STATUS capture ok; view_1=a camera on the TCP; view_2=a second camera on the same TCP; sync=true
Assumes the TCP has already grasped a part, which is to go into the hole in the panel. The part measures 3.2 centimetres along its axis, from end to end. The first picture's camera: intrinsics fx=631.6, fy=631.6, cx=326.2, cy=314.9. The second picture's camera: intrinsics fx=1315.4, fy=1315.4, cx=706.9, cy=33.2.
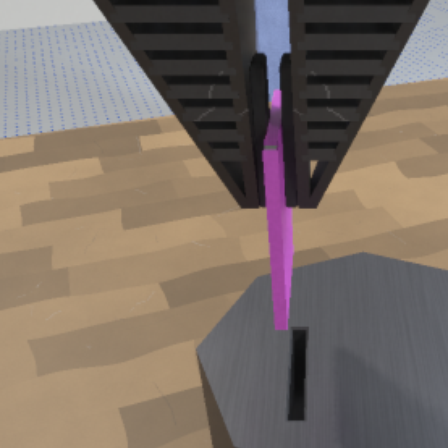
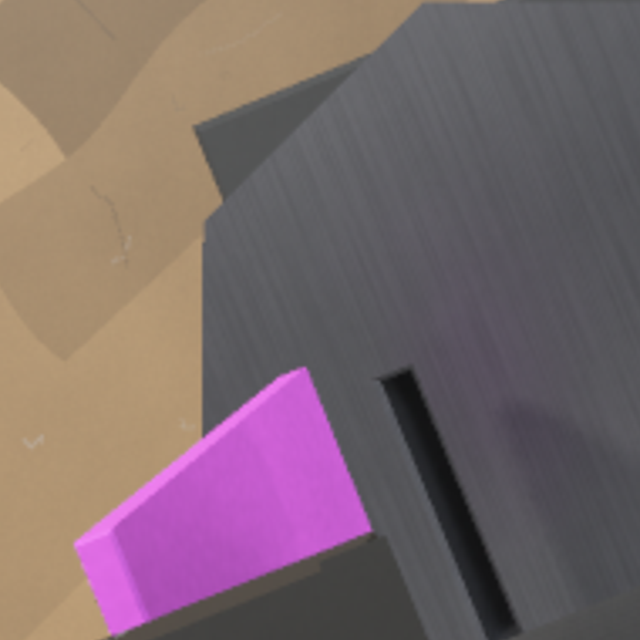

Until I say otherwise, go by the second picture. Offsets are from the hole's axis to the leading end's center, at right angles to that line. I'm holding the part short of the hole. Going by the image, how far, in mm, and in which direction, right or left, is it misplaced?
4 mm, left

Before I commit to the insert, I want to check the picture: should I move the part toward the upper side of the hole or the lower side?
Move it toward the lower side in the picture.

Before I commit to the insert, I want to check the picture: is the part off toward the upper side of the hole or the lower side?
It's off toward the upper side in the picture.
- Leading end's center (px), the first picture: (284, 288)
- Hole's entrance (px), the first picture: (297, 370)
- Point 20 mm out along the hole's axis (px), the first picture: (294, 284)
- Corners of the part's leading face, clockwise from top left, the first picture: (282, 252), (293, 252), (287, 330), (274, 330)
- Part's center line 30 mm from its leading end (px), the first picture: (276, 129)
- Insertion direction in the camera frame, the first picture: [0.00, 0.78, 0.62]
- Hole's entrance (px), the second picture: (449, 509)
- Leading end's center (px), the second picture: (353, 520)
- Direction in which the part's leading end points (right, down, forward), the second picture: [0.00, 0.00, 1.00]
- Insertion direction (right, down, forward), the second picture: [0.00, 0.00, 1.00]
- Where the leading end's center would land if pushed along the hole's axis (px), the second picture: (400, 456)
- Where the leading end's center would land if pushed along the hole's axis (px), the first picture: (288, 349)
